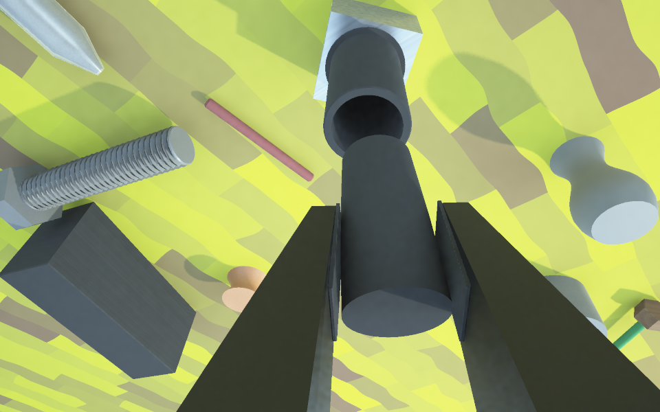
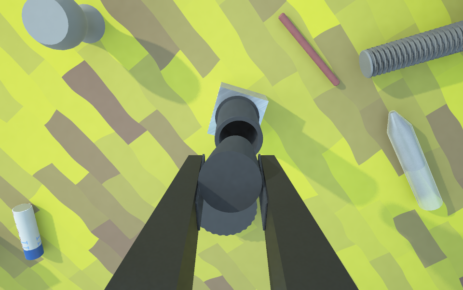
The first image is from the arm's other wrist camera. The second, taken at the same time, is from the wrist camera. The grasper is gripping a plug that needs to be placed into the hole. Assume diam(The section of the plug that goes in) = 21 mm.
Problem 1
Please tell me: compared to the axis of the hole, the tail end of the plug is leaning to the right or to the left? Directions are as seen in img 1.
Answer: Right
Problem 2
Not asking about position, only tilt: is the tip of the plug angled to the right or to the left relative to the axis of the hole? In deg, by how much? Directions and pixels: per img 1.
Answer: Left, 3 degrees
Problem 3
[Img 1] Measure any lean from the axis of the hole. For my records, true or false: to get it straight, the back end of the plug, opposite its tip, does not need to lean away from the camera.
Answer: True
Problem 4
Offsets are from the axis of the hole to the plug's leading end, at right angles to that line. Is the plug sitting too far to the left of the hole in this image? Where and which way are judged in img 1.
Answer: No
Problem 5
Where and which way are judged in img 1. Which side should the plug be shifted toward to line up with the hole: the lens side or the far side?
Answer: the far side
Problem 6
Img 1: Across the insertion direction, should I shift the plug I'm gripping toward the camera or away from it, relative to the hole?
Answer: I should shift it away from the camera.
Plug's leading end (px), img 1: (376,161)
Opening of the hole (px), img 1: (367,128)
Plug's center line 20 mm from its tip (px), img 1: (384,219)
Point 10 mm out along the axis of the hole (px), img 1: (367,146)
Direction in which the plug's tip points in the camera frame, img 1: [-0.02, -0.76, 0.65]
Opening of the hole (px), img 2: (238,139)
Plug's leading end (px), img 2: (235,153)
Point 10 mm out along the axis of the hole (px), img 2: (239,146)
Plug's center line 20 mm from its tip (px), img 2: (233,164)
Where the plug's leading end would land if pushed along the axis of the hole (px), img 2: (235,140)
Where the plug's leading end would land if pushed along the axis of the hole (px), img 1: (374,125)
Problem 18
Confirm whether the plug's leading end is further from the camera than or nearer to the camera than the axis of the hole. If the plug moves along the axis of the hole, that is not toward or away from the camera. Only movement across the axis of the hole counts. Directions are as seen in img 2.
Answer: Further
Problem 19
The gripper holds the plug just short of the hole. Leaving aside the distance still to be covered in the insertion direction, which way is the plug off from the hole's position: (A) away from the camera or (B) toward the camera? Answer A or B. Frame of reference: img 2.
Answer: A
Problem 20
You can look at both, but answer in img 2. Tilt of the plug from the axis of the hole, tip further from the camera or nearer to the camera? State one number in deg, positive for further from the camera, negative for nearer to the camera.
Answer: 9
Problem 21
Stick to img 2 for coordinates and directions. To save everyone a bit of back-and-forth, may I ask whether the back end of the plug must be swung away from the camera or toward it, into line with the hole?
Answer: Away
